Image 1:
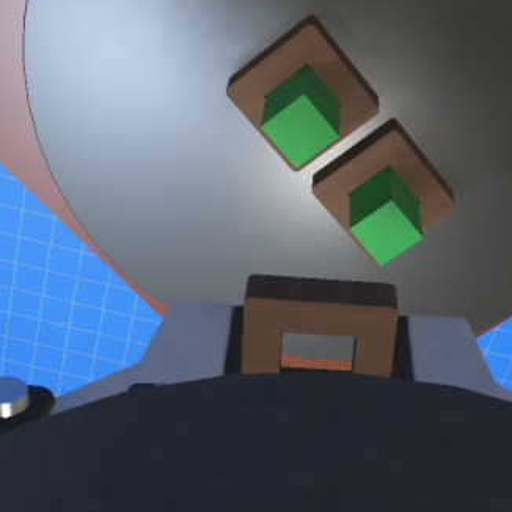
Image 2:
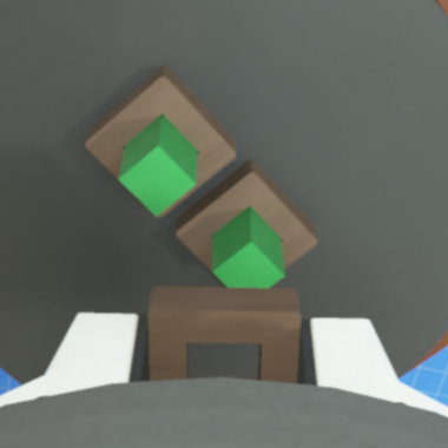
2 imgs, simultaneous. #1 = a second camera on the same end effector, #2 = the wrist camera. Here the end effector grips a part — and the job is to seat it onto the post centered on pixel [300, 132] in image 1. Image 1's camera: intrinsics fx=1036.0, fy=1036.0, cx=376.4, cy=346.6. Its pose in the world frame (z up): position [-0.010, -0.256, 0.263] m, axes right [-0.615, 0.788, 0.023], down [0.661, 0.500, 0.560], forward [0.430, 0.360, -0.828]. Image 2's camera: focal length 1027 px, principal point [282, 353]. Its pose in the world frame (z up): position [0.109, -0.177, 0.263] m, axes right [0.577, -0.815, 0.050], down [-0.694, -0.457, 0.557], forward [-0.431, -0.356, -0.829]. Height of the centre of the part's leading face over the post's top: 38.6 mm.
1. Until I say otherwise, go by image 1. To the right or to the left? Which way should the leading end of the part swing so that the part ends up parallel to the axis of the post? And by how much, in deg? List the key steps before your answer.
Leading end at [318, 339]
10 mm back along its center line: [316, 387]
If it were straight, that would be at [316, 387]
The difference has a component of 0.0 px to the left
At about 8.63 px/mm, that's 0.0 / 8.63 = 0.0 mm
Its rear end leans asin(0.0 / 10) = 0° that way
Answer: 0°

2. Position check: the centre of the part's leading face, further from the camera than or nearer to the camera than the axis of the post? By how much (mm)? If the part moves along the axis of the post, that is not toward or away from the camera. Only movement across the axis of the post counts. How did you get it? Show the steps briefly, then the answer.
Image 1: leading end at [318, 339], post at [300, 132]
Image 2: leading end at [223, 347], post at [248, 273]
Let g be the gap along the axis, d the offset away from image 1's camera, and s the offset to the right in image 1
s ≈ 4.4 mm
In image 1 it looks 24.8 mm out along the axis: 0.38 g + 0.92 d - 0.03 s = 24.8
In image 2 it looks 9.1 mm out along the axis: 0.49 g - 0.87 d - 0.06 s = 9.1
Solving: g = 38.8 mm, d = 11.1 mm
Answer: further, 11.1 mm

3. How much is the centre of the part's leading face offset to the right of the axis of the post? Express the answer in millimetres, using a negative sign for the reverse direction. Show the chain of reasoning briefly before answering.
Leading end at [318, 339], post at [300, 132]
Gap along the axis ≈ 38.6 mm
Pushed straight on, it lands at [324, 201]
Its miss has a component of 29.0 px to the right
Scale that way ≈ 6.61 px/mm
Offset = 29.0 / 6.61 = 4.4 mm
Answer: +4.4
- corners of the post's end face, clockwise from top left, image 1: [260, 127], [303, 94], [339, 136], [296, 168]
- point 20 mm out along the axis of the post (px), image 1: [294, 190]
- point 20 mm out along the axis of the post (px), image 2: [251, 341]
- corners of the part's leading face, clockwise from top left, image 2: [150, 284], [298, 287], [290, 405], [153, 404]
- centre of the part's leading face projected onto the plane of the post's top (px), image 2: [223, 211]

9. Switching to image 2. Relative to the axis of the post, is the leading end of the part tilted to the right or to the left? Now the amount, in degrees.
0°
